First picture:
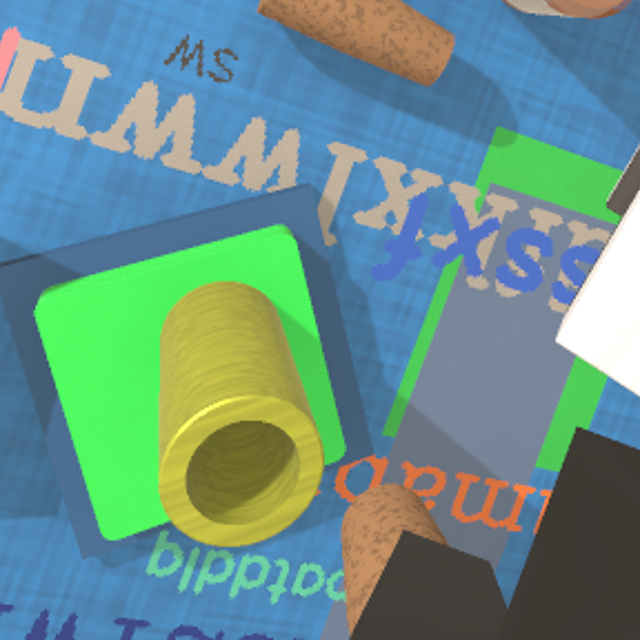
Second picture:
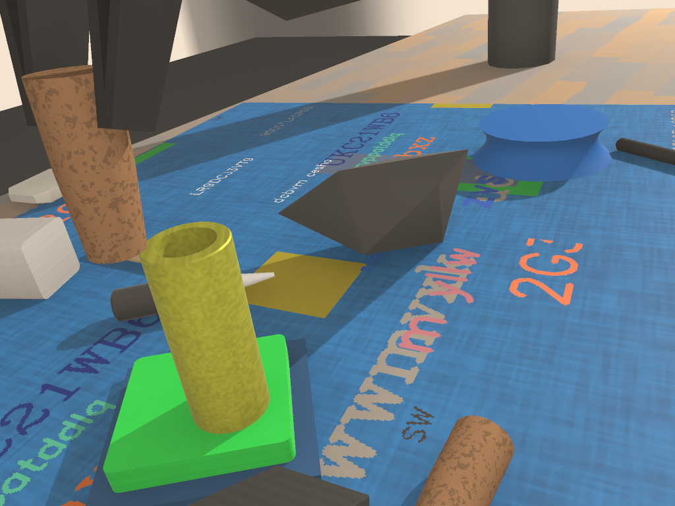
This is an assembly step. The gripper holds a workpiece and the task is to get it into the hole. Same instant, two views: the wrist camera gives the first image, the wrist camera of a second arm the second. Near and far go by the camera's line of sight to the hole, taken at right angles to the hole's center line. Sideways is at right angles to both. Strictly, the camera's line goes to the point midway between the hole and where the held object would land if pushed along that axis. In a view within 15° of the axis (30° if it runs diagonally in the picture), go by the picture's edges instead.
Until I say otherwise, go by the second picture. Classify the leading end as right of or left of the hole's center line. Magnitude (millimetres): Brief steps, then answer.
Leading end at (118,250), hole at (185,241)
Gap along the axis ≈ 8.4 mm
Pushed straight in, it lands at (129,283)
Its miss has a component of 65.8 px left
Scale that way ≈ 4.46 px/mm
Offset = 65.8 / 4.46 = 14.8 mm
Answer: 14.8 mm left
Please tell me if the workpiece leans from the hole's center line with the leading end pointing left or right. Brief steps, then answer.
Leading end at (118,250)
30 mm back along its center line: (79,109)
If it were straight, that would be at (69,112)
The difference has a component of 10.2 px right
At about 5.64 px/mm, that's 10.2 / 5.64 = 1.8 mm
Its back end leans asin(1.8 / 30) = 3° that way, so its leading end points left
Answer: Left
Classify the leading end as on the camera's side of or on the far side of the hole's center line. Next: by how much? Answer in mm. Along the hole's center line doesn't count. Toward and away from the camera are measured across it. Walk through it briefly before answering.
The second picture: leading end at (118,250), hole at (185,241)
The first picture: leading end at (384,525), hole at (244,473)
Let g be the gap along the axis, d the offset away from the second picture's camera, and s the offset to the right in the second picture
s ≈ -14.7 mm
In the second picture it looks 1.8 mm out along the axis: 0.91 g + 0.42 d + 0.02 s = 1.8
In the first picture it looks 17.5 mm across the axis (right is positive): -0.93 d - 0.36 s = 17.5
Solving: g = 8.4 mm, d = -13.1 mm
Answer: 13.1 mm to the camera's side
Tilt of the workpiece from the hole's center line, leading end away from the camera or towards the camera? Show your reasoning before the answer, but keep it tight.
Leading end at (118,250)
30 mm back along its center line: (79,109)
If it were straight, that would be at (69,112)
The difference has a component of 1.0 px away from the camera
At about 1.06 px/mm, that's 1.0 / 1.06 = 0.9 mm
Its back end leans asin(0.9 / 30) = 2° that way, so its leading end points towards the camera
Answer: Towards
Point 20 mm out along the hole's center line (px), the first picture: (256,553)
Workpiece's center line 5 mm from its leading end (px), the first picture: (390,544)
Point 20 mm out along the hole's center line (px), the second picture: (164,165)
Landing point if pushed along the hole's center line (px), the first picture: (372,495)
